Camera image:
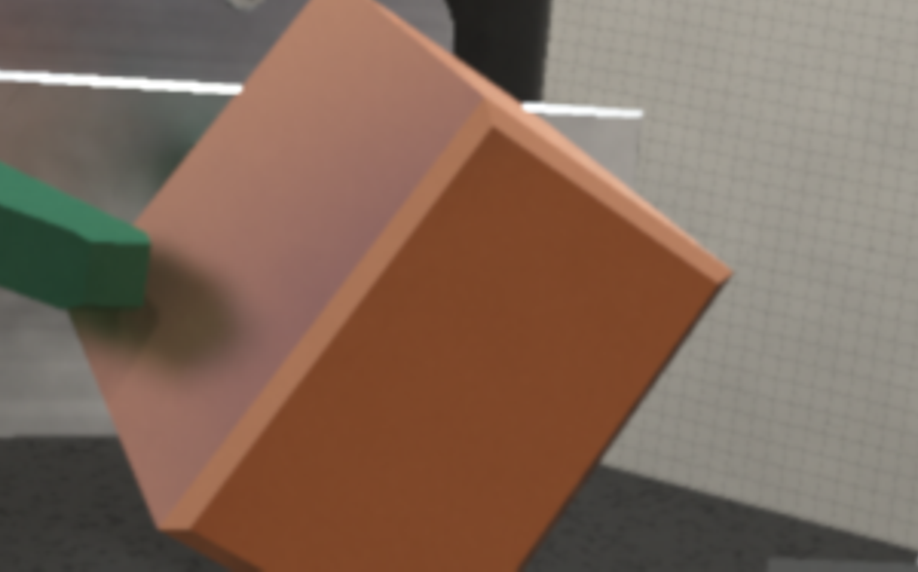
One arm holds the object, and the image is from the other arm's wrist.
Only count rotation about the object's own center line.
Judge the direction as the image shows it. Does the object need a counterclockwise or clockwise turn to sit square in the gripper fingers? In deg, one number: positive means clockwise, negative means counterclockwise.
-29
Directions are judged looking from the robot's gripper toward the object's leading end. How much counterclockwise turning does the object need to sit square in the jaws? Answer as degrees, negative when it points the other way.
-29
